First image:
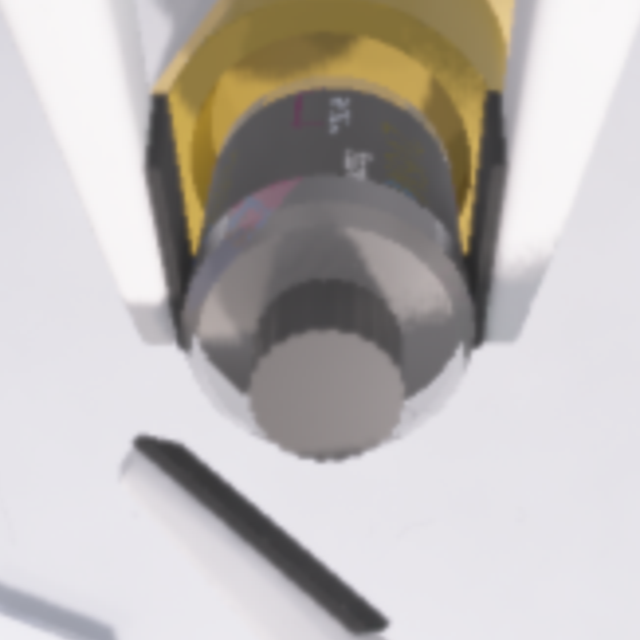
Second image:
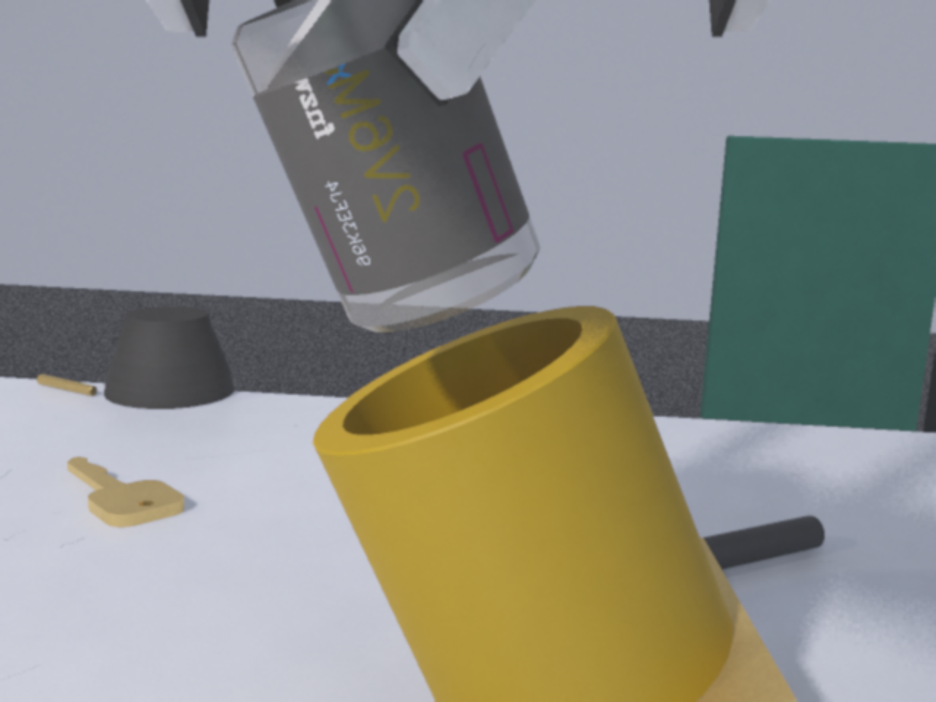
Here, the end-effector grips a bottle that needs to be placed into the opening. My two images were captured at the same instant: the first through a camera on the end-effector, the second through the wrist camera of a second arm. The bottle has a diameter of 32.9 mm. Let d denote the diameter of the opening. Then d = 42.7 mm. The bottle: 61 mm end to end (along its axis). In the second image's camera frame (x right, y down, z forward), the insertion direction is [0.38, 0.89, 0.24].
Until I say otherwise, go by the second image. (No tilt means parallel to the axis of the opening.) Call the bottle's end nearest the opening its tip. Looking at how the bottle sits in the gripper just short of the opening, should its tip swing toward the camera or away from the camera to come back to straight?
Its tip should swing 6° toward the camera.

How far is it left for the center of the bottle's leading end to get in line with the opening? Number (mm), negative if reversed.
+3

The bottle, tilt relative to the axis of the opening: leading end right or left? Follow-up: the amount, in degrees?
left, 1°
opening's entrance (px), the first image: [329, 165]
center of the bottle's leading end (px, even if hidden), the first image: [332, 179]
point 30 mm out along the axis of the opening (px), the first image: [304, 240]
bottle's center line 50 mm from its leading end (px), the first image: [327, 348]
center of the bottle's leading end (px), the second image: [448, 291]
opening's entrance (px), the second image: [461, 373]
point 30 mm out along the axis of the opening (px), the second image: [388, 203]
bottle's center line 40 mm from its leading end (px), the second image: [352, 49]
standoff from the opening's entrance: 13 mm
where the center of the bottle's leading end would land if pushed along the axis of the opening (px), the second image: [479, 365]
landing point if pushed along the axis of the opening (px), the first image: [342, 149]

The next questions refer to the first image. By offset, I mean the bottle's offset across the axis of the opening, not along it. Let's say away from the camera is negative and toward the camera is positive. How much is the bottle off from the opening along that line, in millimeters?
+3 mm

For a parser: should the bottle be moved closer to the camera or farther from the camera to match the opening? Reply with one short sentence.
It should be moved farther from the camera.

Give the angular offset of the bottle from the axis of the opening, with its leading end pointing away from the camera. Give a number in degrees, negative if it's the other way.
0

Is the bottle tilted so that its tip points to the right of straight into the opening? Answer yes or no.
no
